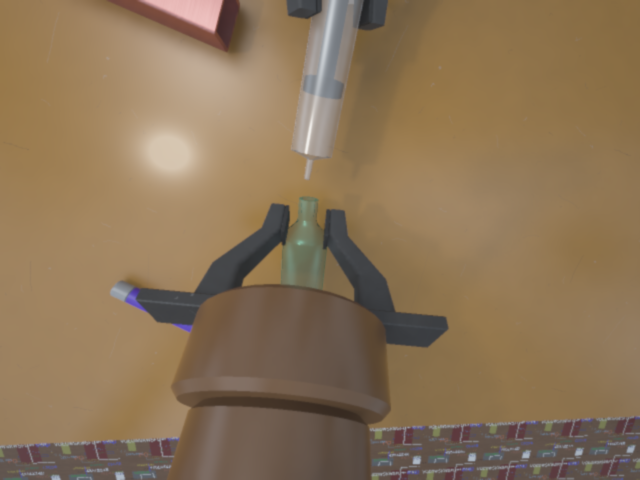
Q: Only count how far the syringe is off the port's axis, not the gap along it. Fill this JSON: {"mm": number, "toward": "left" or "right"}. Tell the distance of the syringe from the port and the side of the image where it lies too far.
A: {"mm": 1.9, "toward": "left"}
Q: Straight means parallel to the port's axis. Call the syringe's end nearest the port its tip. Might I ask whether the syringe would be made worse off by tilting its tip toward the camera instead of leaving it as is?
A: Yes
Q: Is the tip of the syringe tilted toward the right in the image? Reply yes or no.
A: no
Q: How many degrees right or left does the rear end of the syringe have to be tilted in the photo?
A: 5.8° left.
